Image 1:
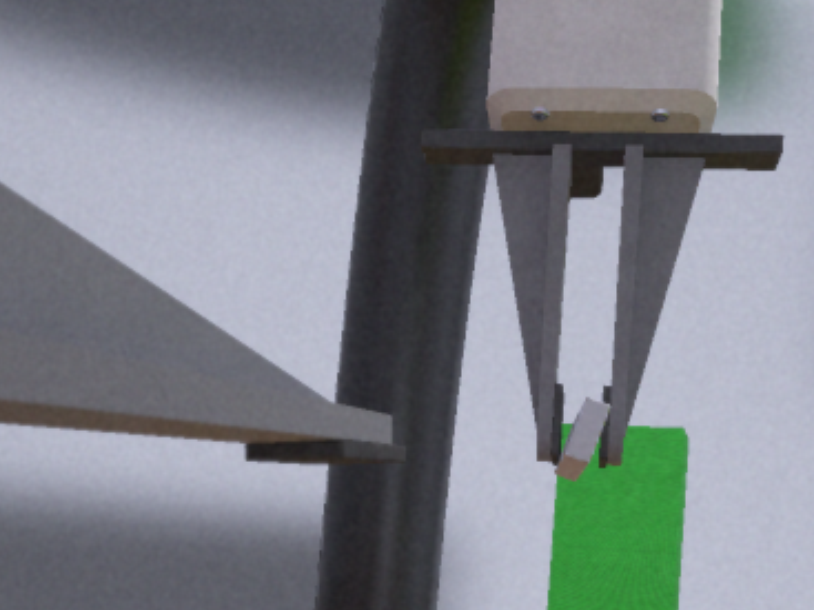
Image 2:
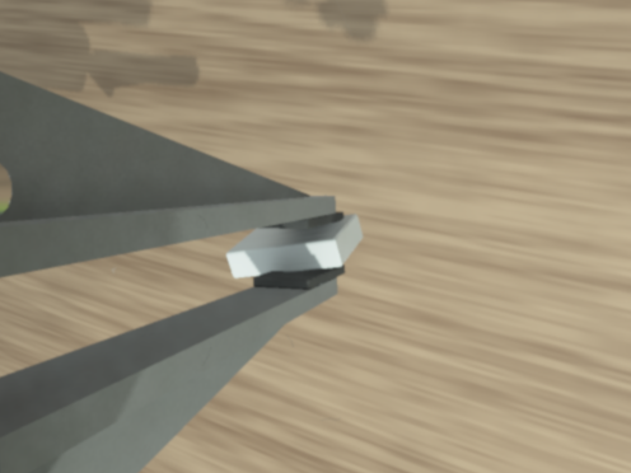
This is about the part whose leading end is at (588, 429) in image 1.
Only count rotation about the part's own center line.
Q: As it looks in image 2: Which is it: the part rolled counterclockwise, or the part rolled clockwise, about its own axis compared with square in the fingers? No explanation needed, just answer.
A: Counterclockwise
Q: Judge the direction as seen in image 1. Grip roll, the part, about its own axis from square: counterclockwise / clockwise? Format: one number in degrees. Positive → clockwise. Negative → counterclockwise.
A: 17
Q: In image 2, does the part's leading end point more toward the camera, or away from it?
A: Away
